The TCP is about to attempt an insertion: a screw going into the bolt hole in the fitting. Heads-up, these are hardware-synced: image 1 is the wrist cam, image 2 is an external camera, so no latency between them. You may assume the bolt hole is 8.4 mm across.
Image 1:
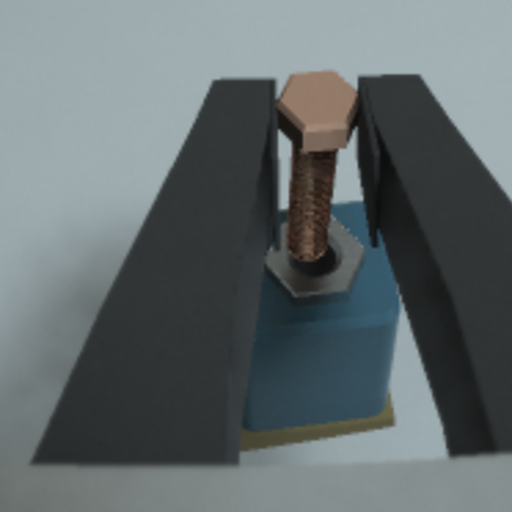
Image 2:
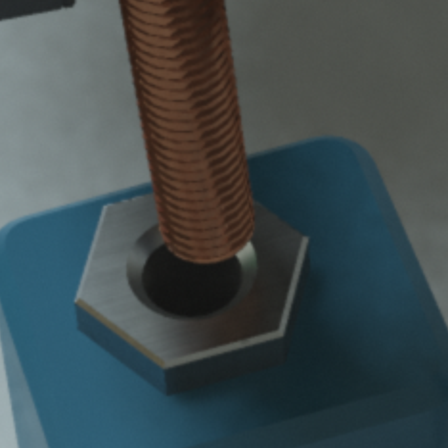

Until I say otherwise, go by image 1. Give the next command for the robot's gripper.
Swing the screw's rear end 3° left, pivoting on its tip. Move the screw 2 mm right and 1 mm to the far side. Then guide it straight in.
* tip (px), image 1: (306,244)
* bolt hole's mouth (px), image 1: (315,254)
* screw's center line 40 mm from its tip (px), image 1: (318,110)
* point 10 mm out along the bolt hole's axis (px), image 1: (315,225)
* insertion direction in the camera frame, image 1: [0.01, 0.69, 0.73]
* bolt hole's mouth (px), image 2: (191,267)
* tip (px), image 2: (208,226)
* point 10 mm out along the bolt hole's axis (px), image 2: (184,193)
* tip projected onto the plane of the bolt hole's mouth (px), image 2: (210,258)
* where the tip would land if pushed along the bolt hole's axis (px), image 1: (306,257)
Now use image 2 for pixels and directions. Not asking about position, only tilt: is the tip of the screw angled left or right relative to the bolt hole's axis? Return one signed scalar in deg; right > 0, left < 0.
3
